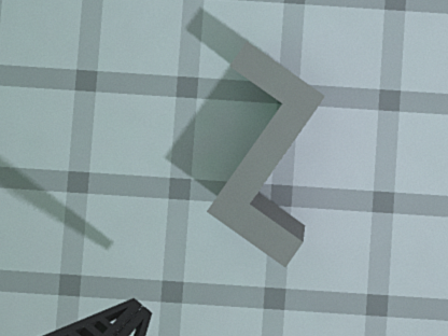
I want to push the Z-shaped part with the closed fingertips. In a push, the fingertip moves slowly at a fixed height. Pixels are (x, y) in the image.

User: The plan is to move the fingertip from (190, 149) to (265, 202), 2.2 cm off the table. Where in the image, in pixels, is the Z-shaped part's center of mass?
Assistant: (269, 150)

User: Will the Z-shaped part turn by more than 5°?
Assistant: Yes.
